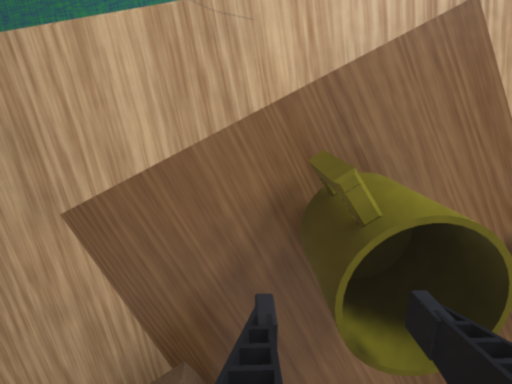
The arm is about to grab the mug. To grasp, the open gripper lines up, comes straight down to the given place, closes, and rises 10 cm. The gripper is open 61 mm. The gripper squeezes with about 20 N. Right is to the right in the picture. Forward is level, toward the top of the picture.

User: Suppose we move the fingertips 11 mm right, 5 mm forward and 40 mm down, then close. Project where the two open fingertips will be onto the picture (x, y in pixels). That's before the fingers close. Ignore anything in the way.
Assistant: (286, 258) and (392, 256)

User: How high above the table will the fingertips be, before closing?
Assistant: 58 mm

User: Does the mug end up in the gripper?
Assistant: Yes

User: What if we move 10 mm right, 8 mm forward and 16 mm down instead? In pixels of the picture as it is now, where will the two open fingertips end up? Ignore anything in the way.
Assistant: (290, 276) and (413, 274)

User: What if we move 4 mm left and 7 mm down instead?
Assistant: (261, 301) and (389, 299)
